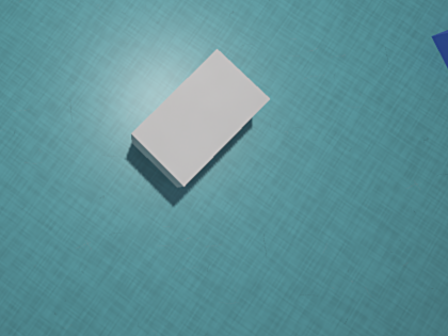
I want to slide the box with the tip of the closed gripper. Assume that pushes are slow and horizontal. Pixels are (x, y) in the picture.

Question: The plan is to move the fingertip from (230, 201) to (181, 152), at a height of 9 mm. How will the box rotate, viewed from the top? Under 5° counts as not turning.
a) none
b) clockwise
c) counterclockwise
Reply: b
